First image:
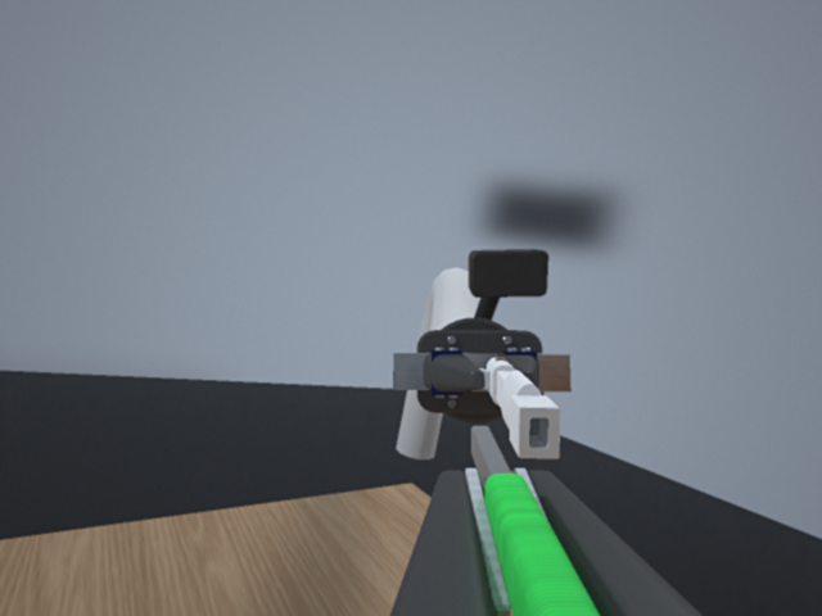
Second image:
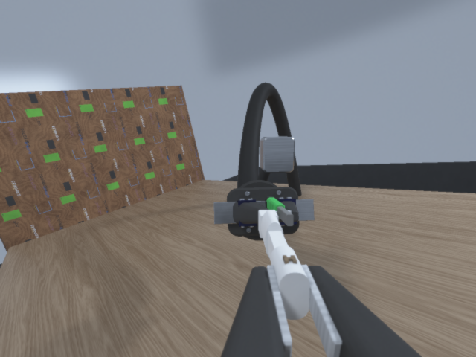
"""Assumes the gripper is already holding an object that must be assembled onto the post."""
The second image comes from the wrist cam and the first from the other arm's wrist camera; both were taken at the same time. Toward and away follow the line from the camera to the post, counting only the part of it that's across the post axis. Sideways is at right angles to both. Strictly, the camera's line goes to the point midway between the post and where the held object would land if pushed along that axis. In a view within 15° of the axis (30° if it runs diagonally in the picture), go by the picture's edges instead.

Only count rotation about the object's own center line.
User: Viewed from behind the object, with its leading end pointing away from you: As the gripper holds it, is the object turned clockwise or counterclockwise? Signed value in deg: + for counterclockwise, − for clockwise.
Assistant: 0
